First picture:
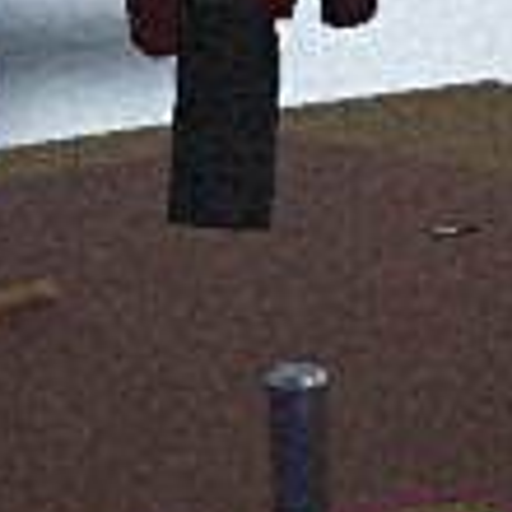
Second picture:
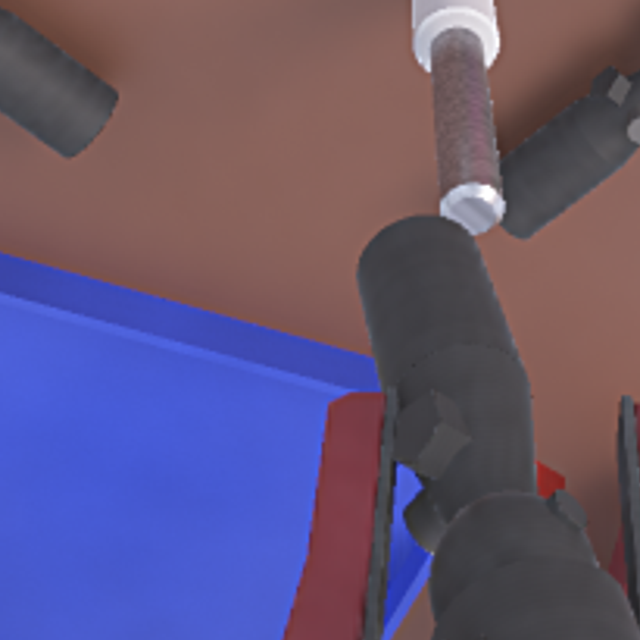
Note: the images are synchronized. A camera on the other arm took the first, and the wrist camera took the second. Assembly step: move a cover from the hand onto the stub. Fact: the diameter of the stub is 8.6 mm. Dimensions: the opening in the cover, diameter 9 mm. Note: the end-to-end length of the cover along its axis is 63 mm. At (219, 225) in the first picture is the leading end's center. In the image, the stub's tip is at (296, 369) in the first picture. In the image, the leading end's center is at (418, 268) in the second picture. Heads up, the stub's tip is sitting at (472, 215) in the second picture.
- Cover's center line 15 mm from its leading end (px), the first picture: (225, 118)
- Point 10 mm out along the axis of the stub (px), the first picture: (294, 300)
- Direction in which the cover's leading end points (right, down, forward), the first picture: [-0.06, 0.99, 0.11]
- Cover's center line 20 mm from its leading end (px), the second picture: (453, 382)
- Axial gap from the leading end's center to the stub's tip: 19.6 mm
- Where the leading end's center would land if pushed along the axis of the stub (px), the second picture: (414, 162)
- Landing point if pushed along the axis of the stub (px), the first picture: (225, 358)
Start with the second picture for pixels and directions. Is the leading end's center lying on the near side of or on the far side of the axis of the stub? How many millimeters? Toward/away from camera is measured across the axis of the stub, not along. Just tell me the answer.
9.3 mm to the near side
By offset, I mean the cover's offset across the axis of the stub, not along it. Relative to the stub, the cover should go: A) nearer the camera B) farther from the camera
B
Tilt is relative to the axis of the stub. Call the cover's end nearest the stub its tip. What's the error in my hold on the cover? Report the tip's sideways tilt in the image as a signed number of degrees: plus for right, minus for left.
-9°
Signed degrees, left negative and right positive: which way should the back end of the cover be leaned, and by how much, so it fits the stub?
-9°
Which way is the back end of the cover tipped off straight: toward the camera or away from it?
The back end is tipped toward the camera.
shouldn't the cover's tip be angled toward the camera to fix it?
yes
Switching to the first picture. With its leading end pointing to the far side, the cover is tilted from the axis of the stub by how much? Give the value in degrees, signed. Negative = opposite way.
-10
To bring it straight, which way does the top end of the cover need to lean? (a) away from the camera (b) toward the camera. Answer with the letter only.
b
